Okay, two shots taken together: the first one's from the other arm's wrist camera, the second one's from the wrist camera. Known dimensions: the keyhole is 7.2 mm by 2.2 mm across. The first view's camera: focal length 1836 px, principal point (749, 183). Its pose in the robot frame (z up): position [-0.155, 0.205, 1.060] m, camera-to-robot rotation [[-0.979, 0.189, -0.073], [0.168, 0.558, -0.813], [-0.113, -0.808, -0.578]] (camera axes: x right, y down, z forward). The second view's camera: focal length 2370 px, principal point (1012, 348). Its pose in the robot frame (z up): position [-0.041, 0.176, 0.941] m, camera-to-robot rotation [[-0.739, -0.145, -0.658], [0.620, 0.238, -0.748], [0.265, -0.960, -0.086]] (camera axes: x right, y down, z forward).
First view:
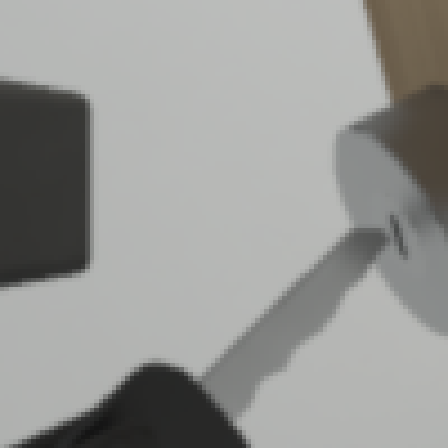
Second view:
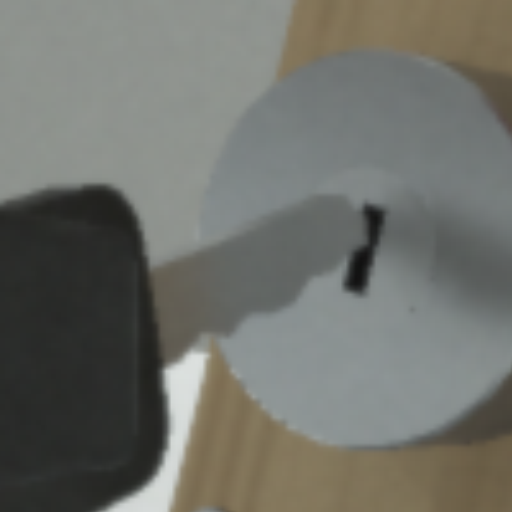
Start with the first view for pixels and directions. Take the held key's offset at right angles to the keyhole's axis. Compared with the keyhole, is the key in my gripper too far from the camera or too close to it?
It's too close to the camera.

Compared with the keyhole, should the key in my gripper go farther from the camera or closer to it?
It should go farther from the camera.

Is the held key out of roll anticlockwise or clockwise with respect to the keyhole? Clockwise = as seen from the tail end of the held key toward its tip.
Anticlockwise

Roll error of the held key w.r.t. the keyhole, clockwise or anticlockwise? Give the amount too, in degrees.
16.2 deg anticlockwise

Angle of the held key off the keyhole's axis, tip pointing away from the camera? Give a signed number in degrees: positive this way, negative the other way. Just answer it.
0.6
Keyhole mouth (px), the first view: (398, 235)
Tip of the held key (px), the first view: (383, 234)
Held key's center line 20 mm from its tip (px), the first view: (276, 341)
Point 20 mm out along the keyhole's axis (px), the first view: (266, 308)
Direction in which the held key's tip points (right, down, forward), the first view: [0.59, -0.67, 0.46]
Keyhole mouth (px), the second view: (364, 249)
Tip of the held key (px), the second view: (354, 230)
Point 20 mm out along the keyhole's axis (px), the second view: (204, 238)
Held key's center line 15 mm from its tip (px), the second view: (258, 271)
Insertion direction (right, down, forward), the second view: [0.31, 0.00, 0.95]
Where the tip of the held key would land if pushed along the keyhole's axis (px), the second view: (368, 232)
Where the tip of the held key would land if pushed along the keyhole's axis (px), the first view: (396, 227)
